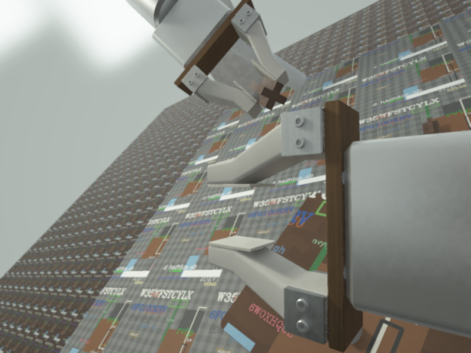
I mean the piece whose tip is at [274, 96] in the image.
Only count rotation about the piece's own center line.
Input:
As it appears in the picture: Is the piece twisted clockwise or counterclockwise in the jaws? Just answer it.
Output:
Counterclockwise
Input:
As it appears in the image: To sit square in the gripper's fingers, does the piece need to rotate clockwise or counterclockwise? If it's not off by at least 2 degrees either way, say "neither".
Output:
Clockwise
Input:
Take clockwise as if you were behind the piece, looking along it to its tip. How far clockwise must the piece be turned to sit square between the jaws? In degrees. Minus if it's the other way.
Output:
-19.1
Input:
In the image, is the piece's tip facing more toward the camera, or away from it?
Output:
Toward
